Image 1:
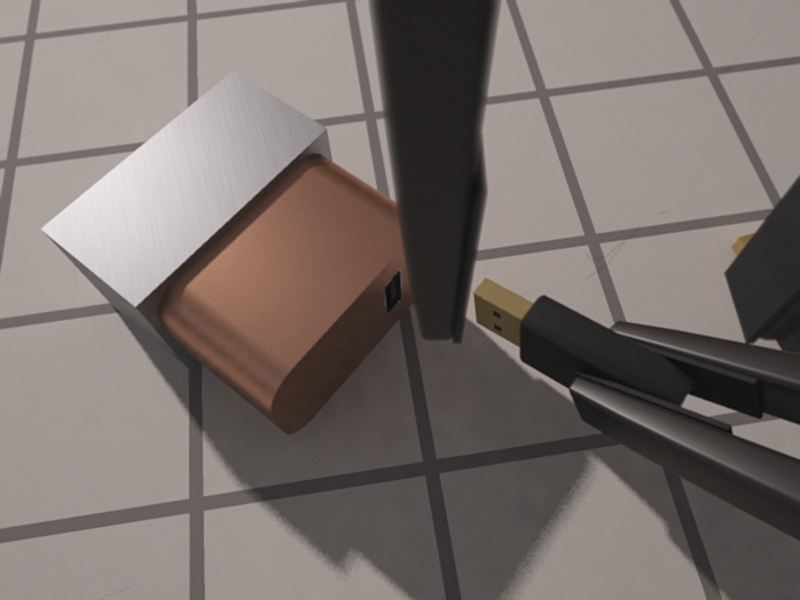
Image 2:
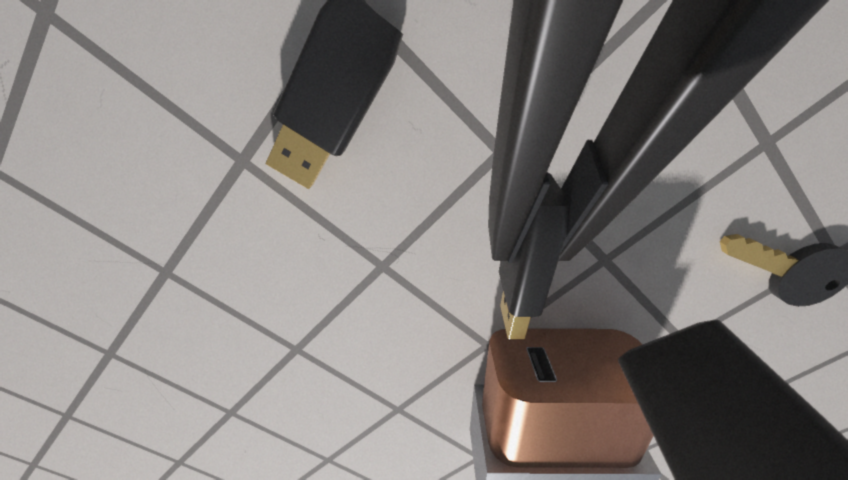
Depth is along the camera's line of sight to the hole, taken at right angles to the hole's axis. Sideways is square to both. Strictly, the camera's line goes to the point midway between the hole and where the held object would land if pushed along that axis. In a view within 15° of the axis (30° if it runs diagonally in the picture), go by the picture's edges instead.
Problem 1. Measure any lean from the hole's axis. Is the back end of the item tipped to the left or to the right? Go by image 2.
right

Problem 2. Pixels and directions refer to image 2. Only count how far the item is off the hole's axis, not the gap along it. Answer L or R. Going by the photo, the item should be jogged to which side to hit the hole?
R

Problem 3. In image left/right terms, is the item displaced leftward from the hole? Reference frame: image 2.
Yes

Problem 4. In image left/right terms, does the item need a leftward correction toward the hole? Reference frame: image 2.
No

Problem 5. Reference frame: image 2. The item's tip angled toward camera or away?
away

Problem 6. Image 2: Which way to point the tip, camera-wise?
Toward the camera.
